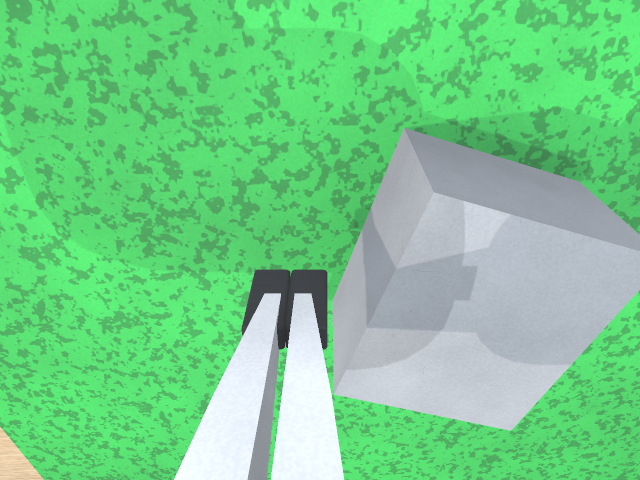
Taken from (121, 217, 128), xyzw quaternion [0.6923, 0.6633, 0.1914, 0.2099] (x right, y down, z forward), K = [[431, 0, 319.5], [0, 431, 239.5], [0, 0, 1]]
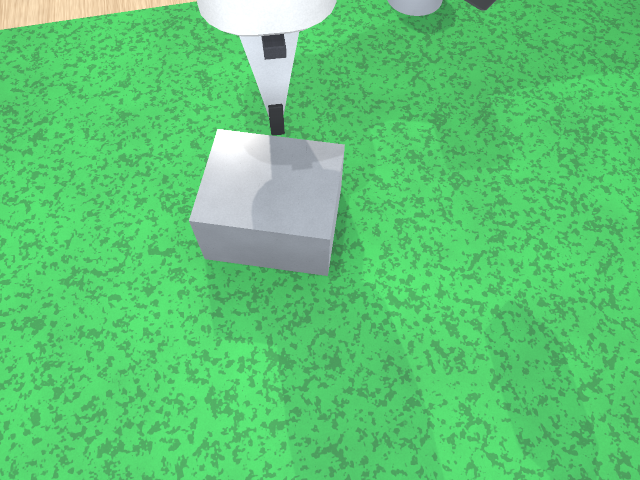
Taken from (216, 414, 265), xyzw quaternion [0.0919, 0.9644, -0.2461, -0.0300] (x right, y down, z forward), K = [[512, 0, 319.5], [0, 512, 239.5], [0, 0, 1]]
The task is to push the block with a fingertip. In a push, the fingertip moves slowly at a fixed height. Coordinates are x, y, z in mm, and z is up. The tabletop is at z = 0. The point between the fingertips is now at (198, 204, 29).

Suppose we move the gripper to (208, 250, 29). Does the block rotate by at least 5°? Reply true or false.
false

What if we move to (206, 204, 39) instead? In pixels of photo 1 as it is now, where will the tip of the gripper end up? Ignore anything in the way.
(291, 324)

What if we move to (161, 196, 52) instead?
(230, 204)
